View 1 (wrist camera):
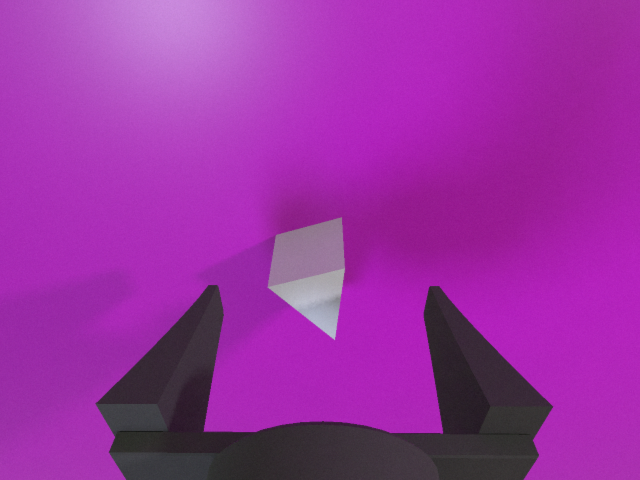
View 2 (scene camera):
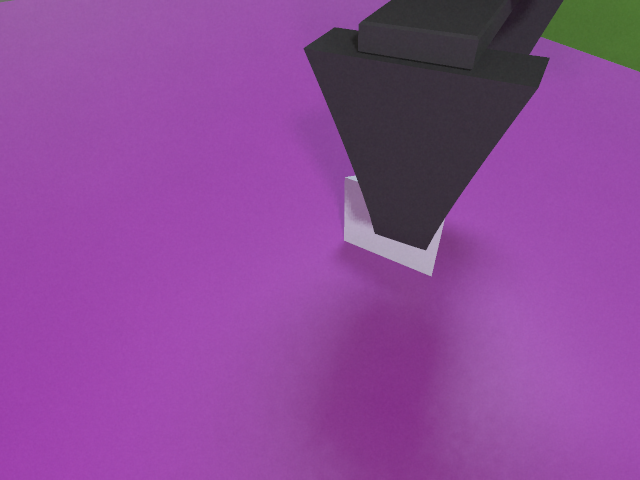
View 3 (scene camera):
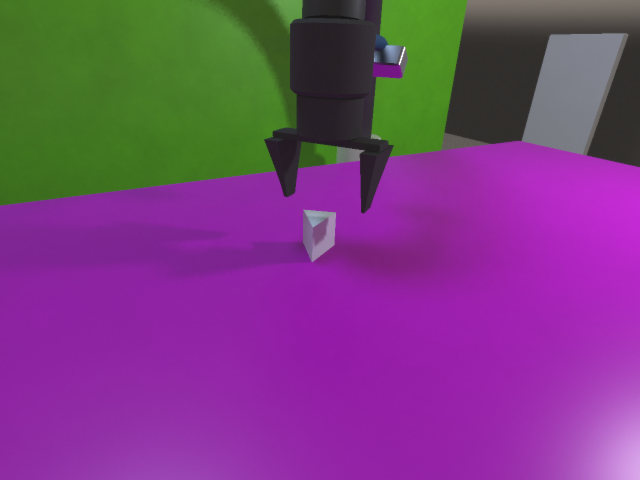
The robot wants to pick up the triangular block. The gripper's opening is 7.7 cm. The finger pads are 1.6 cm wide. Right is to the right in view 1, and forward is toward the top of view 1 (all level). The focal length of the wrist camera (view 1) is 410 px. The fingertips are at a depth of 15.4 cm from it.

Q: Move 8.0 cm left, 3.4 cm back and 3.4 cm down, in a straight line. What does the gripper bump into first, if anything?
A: The triangular block
